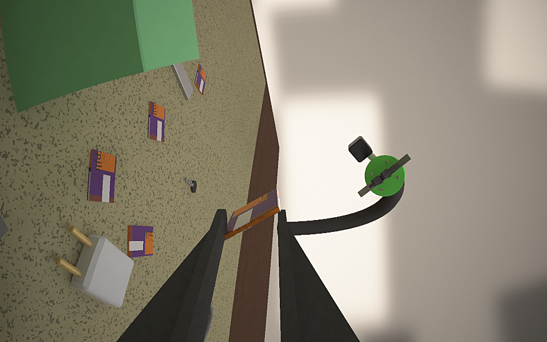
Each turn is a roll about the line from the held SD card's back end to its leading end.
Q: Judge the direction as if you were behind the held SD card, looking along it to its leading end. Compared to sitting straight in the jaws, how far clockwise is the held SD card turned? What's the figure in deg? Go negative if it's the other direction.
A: -29

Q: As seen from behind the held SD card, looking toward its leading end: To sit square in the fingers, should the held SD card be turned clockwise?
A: yes

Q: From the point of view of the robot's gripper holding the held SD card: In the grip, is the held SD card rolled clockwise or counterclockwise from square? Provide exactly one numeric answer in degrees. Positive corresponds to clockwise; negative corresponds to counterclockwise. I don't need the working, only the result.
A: -29

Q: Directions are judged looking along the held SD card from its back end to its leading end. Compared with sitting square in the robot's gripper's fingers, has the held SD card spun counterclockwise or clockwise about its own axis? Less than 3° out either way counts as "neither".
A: counterclockwise
